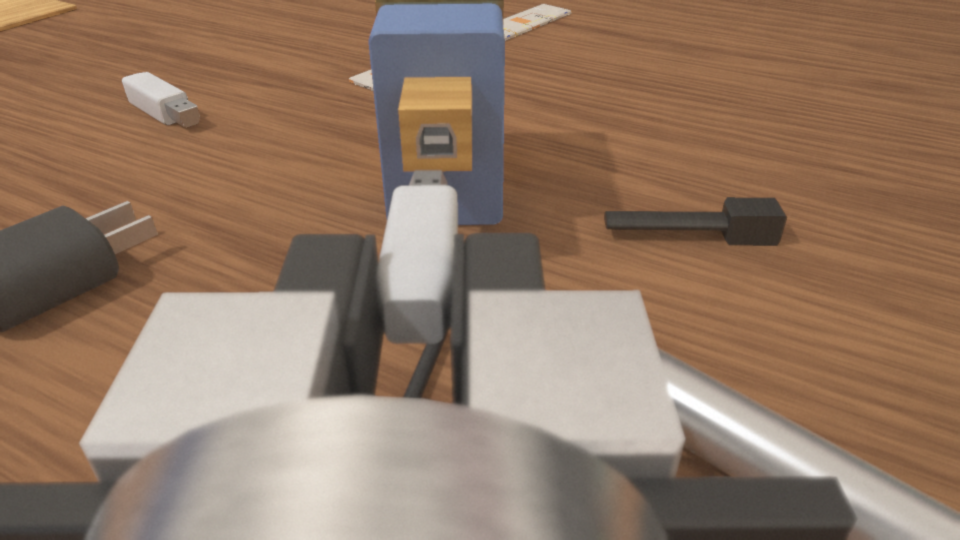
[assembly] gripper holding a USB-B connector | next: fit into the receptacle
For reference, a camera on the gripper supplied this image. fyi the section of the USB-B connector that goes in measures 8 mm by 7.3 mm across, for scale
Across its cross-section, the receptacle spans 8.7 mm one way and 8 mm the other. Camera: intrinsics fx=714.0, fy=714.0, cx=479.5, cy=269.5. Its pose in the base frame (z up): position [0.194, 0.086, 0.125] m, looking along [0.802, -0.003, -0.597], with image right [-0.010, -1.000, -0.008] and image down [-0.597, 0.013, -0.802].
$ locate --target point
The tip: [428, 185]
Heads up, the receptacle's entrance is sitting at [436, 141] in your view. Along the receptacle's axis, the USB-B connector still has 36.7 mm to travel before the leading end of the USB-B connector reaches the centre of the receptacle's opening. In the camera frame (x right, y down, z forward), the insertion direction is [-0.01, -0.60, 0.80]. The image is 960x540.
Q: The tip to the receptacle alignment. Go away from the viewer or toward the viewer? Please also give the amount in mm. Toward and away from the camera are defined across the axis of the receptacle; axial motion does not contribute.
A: 8 mm away
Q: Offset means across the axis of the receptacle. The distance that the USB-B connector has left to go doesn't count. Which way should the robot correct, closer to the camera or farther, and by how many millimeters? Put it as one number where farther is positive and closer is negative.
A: +8 mm
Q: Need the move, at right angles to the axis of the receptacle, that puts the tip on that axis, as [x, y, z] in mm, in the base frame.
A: [0.0, 0.2, -7.8]
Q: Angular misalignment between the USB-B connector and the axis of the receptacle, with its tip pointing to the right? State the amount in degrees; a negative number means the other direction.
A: 0
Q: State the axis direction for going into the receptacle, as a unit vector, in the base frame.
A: [1.00, 0.00, 0.00]
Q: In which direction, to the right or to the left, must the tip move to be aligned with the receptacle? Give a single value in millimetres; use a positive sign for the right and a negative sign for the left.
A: +1
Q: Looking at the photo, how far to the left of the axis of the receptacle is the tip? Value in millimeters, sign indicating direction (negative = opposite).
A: +1
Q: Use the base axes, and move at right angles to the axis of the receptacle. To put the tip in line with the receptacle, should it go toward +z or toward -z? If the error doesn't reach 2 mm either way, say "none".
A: -z
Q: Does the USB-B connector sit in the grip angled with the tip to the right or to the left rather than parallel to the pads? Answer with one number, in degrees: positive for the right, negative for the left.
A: 0
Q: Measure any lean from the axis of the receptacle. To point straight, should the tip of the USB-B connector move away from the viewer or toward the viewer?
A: toward
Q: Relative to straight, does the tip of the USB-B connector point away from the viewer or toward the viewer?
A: away
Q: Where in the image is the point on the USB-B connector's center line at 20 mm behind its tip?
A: [423, 230]
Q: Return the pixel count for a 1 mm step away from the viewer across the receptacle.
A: 3.5
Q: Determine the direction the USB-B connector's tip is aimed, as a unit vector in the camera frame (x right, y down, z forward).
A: [-0.01, -0.52, 0.85]
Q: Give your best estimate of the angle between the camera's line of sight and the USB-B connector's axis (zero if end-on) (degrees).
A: 25
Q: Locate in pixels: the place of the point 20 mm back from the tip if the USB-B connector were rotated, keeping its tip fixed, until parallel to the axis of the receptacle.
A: [423, 238]
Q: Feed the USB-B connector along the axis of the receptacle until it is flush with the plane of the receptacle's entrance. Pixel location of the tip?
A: [435, 113]
